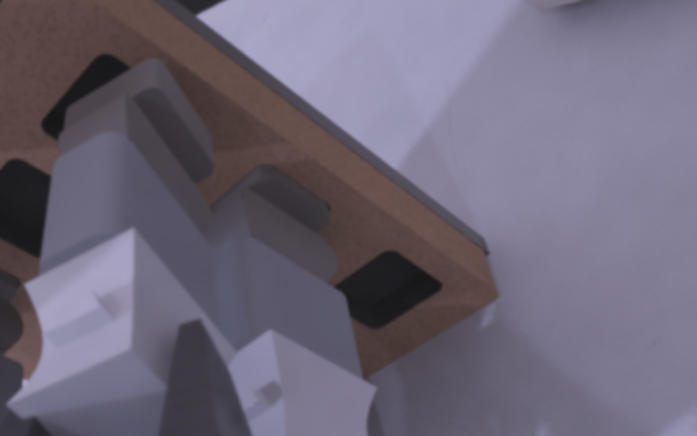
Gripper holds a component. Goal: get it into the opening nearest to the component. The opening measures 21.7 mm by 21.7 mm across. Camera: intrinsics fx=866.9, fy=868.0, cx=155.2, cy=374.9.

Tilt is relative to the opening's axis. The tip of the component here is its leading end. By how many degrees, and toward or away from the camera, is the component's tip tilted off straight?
6 degrees, away from the camera.

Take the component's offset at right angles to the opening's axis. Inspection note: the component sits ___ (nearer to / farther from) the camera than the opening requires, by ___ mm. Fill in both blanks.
Nearer to, 2.1 mm

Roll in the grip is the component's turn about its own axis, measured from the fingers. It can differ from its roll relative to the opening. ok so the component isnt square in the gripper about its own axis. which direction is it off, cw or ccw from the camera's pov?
ccw

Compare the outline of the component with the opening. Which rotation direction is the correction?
Counterclockwise

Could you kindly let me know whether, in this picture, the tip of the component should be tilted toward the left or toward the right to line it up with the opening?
The tip should be tilted toward the left.

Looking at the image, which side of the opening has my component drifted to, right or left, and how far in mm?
Right, 4.8 mm
